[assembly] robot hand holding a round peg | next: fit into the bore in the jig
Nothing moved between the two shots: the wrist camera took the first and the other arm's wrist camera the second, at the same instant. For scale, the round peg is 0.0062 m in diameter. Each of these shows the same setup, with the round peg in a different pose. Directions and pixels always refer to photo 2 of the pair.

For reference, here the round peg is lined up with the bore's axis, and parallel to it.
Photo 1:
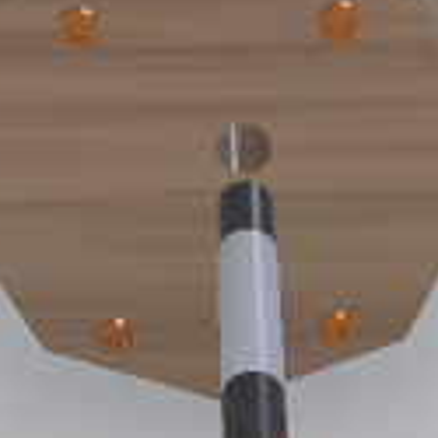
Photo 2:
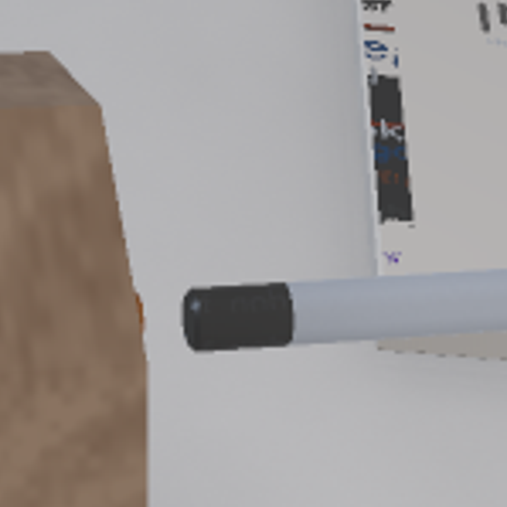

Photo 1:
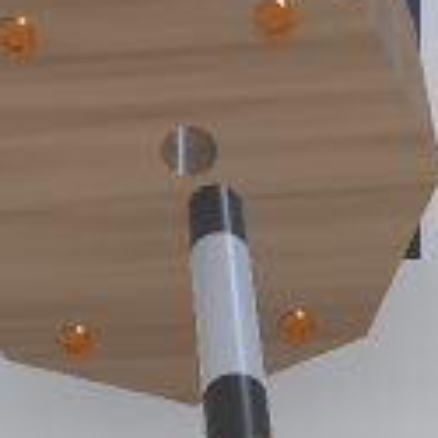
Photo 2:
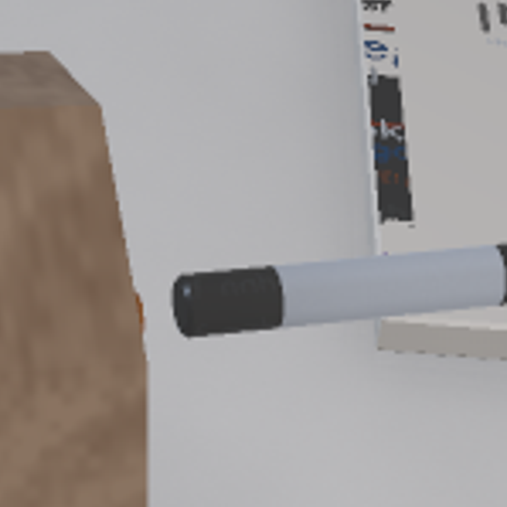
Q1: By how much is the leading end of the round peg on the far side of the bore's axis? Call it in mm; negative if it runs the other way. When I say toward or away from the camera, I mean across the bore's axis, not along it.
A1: 2

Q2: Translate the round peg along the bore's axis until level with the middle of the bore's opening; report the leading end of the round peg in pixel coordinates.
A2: (70, 313)

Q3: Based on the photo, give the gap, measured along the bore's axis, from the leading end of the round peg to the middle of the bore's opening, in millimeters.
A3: 11 mm

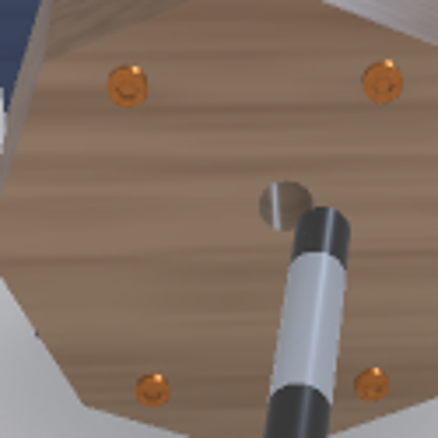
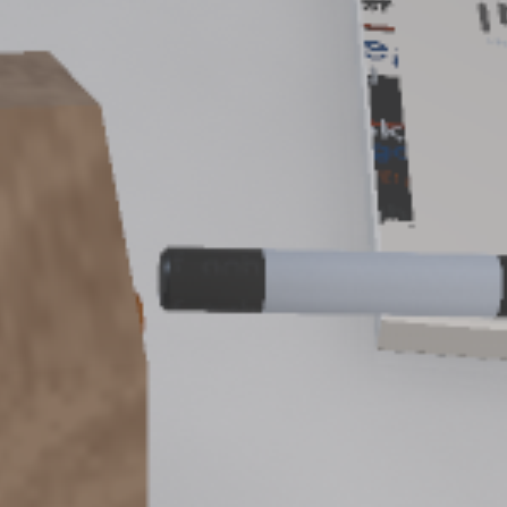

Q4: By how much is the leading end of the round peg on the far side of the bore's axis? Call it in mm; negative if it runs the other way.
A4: 2

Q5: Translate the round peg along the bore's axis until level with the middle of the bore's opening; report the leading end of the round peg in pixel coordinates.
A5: (70, 284)

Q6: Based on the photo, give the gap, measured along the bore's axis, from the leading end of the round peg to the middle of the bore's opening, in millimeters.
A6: 9 mm

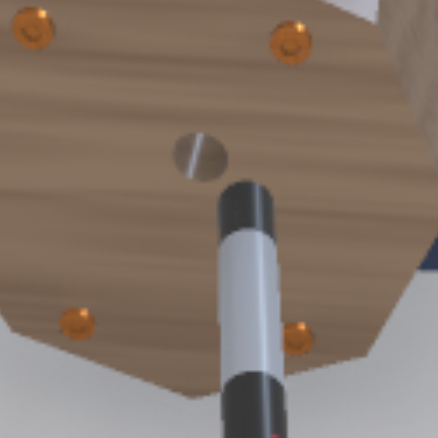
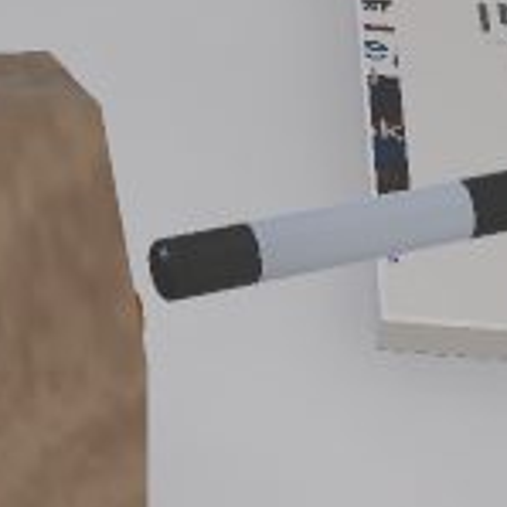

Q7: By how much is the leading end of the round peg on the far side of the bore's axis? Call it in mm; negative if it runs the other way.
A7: 4

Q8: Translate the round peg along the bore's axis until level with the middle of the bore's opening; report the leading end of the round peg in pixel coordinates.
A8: (64, 277)

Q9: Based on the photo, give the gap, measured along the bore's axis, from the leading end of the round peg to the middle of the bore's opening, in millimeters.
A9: 9 mm

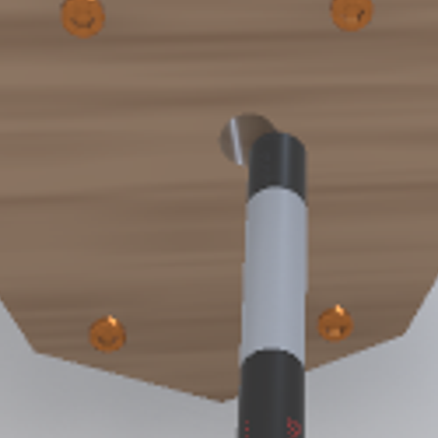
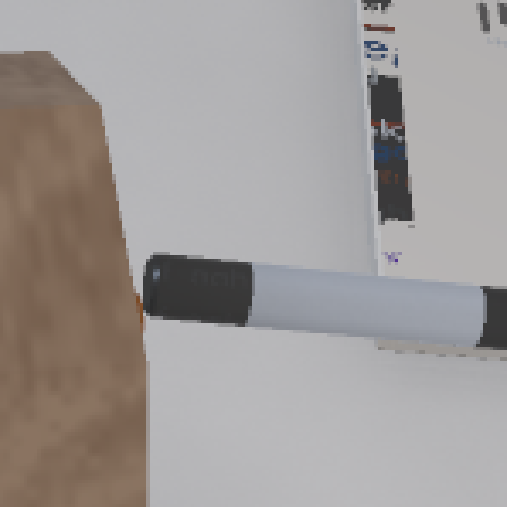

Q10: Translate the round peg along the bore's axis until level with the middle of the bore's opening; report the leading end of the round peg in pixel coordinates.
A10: (73, 289)

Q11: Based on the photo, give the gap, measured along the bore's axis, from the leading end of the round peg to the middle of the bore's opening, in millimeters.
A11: 7 mm

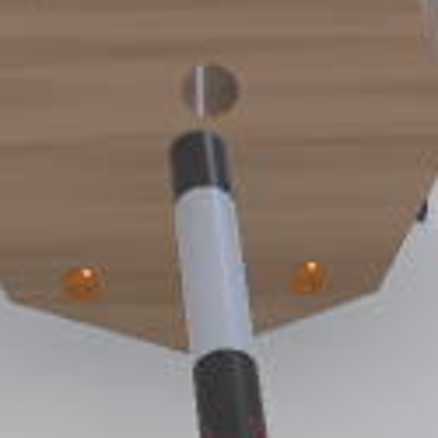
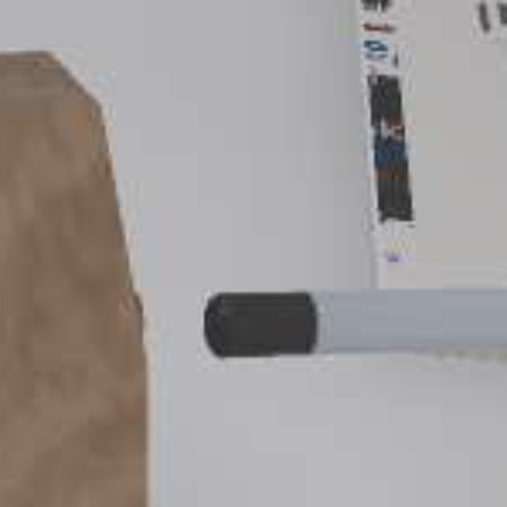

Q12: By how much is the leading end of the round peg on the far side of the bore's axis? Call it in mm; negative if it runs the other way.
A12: -1

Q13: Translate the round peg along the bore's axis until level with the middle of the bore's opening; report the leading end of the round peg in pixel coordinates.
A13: (79, 335)

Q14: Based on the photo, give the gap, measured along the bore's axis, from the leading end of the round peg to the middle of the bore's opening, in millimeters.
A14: 13 mm
